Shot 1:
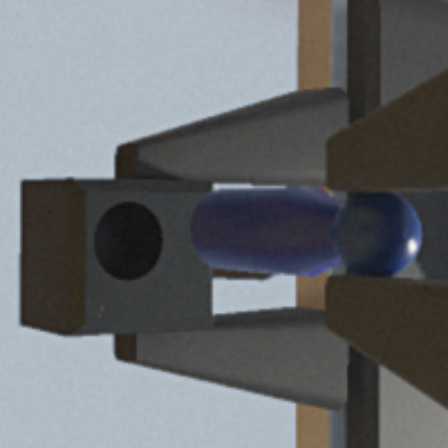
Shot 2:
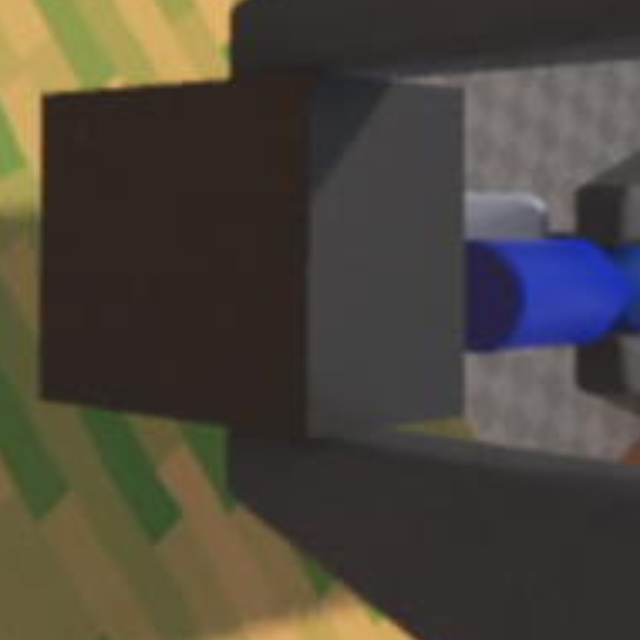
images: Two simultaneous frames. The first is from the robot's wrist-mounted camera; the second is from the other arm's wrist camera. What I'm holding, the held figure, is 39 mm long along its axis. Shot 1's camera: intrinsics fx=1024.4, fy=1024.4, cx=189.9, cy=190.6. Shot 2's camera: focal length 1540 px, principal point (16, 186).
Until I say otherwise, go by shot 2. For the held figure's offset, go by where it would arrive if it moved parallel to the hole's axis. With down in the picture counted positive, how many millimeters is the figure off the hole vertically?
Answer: 2.7 mm

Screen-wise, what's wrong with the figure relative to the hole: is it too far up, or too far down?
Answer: It's too far down on the screen.

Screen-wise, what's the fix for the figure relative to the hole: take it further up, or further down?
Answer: Take it further up on the screen.
